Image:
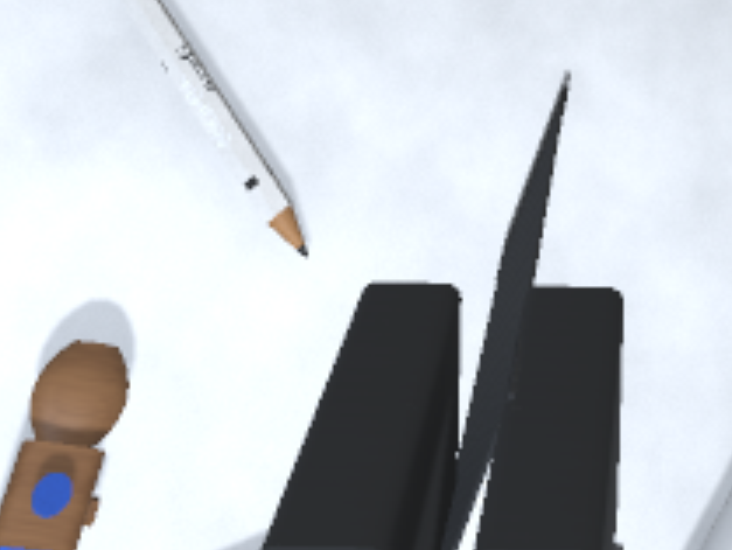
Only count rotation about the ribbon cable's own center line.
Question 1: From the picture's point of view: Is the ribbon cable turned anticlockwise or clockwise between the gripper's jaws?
clockwise
